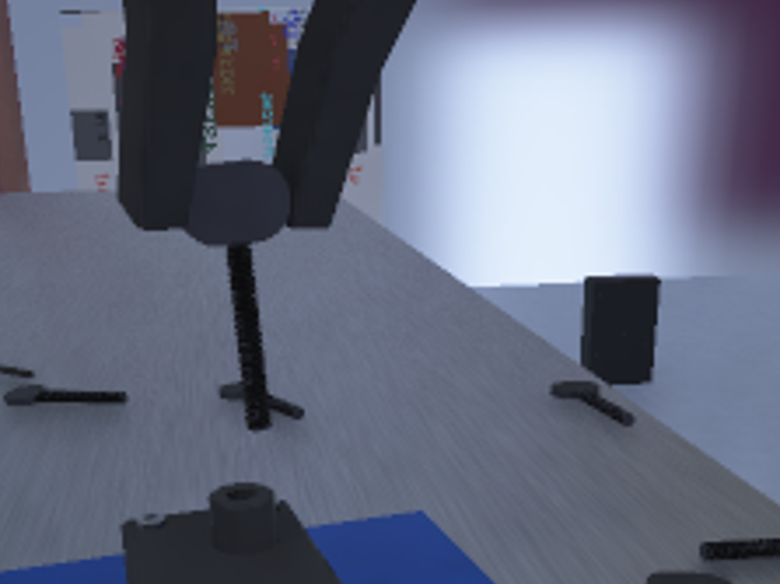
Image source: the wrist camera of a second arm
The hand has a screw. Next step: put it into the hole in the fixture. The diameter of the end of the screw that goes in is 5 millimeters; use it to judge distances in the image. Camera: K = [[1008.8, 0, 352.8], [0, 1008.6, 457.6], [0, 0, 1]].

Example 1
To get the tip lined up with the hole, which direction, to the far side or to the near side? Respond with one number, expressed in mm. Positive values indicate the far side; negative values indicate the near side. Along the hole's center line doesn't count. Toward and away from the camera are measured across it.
-6.9
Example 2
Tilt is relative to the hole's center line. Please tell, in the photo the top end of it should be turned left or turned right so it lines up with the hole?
right
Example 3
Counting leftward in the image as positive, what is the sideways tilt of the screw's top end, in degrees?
3°
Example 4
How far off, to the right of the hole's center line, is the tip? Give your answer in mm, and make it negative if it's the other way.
3.9
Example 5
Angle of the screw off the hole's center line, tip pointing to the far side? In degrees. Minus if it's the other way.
1
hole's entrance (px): [241, 493]
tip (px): [259, 427]
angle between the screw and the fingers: 25°
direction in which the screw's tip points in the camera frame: [0.08, 0.93, 0.36]
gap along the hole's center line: 10.4 mm
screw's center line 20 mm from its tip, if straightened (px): [253, 321]
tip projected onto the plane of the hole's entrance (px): [262, 479]
